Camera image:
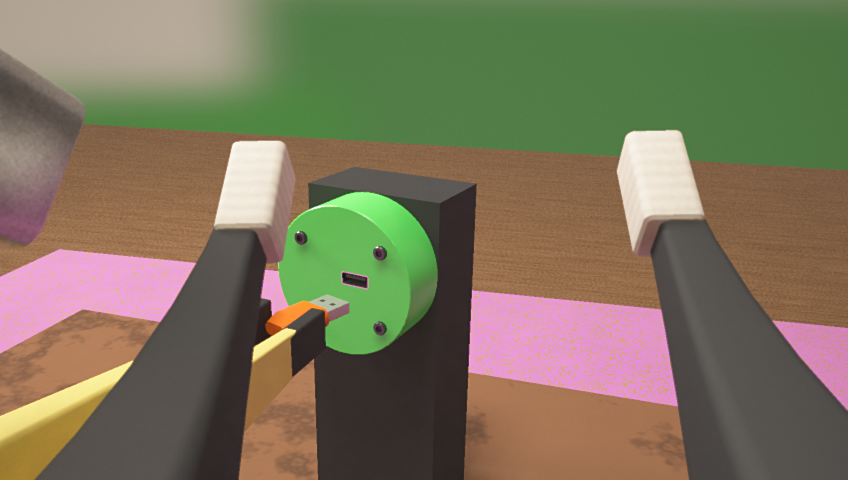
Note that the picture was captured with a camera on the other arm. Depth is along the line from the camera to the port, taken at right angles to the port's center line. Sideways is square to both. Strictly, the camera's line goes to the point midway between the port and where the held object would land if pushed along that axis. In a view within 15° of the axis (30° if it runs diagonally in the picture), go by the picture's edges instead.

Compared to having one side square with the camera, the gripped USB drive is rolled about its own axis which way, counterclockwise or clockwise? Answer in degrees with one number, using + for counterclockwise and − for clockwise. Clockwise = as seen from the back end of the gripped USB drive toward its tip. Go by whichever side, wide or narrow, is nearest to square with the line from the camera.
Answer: -32
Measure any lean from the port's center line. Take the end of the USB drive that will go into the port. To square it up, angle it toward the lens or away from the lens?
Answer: Away from the lens
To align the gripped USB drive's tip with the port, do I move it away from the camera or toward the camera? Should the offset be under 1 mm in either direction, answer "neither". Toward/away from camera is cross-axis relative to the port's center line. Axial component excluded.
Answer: away
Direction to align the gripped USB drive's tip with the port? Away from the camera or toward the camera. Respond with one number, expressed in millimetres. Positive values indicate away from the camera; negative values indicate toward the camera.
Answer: 9.5
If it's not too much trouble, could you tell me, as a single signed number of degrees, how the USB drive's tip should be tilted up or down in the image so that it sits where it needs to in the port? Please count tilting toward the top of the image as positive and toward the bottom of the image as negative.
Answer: +7°
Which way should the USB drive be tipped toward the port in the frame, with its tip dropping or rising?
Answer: rising
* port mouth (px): (354, 280)
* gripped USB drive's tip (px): (338, 303)
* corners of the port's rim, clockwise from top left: (342, 271), (367, 277), (367, 288), (342, 283)
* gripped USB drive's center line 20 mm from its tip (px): (298, 320)
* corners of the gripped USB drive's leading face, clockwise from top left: (327, 293), (349, 302), (350, 313), (327, 304)
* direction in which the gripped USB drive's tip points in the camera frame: [0.62, -0.24, 0.75]
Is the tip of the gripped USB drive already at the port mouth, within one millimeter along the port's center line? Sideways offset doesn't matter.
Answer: no
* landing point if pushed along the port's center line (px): (376, 279)
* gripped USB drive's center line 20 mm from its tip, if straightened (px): (307, 323)
